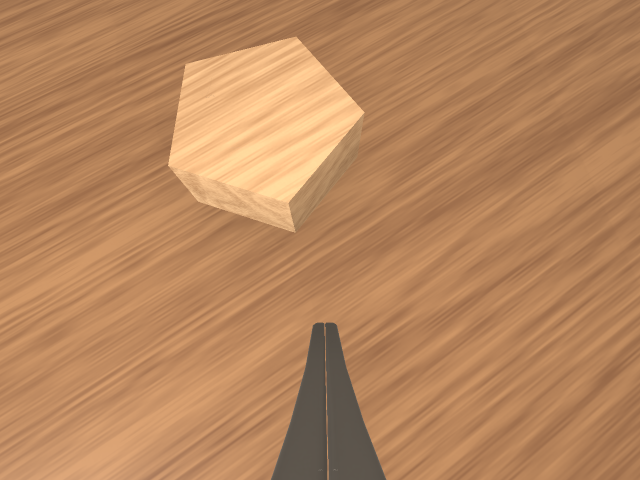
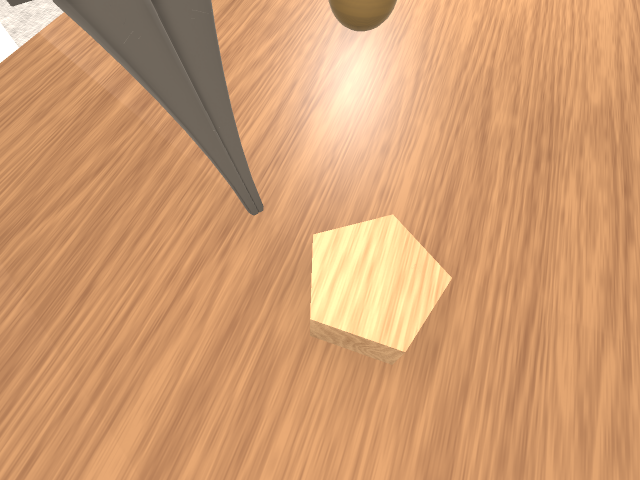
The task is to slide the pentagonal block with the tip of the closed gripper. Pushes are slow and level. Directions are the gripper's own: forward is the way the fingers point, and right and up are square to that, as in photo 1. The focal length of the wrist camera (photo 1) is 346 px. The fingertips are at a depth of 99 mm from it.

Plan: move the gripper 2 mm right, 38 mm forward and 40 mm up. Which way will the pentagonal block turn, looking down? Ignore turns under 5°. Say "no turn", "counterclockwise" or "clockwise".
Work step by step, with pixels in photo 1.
The push goes from (324, 330) to (328, 159).
In photo 1, it goes mostly up.
The center of mass is at (267, 136). Projected to the push's height, it's at (268, 142).
The push's line passes right of the center of mass.
Pushing up, right of the center of mass, turns it counterclockwise.
Answer: counterclockwise
